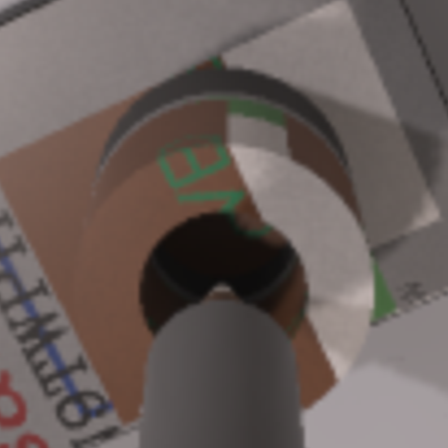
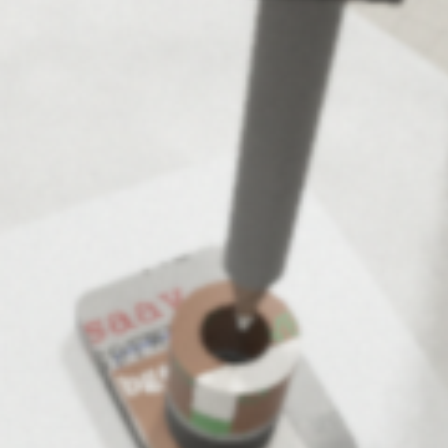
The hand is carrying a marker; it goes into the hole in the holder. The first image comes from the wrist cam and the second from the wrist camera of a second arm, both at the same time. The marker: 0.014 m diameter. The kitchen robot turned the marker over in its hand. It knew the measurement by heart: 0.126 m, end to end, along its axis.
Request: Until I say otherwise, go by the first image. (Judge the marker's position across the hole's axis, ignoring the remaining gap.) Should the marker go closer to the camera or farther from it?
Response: Farther
